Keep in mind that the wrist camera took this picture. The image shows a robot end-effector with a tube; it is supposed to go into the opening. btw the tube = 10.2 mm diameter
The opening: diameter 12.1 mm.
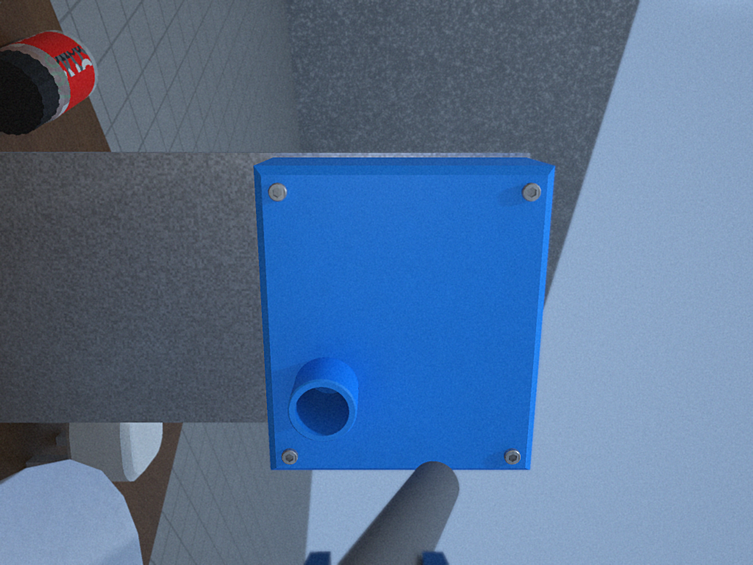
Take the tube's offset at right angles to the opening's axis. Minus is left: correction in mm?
-24 mm

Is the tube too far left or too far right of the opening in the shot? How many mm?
Right, 24 mm

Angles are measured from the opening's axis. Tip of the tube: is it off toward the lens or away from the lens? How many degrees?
Away from the lens, 20°

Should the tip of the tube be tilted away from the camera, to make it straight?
No

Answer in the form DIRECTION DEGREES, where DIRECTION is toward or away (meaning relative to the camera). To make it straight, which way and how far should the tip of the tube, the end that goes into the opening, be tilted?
toward 20

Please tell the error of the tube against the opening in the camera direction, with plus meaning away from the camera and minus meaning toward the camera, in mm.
+11 mm

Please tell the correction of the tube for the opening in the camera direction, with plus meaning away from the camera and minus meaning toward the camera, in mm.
-11 mm

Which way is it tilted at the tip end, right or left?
right

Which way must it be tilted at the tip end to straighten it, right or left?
left

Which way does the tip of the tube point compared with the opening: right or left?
Right
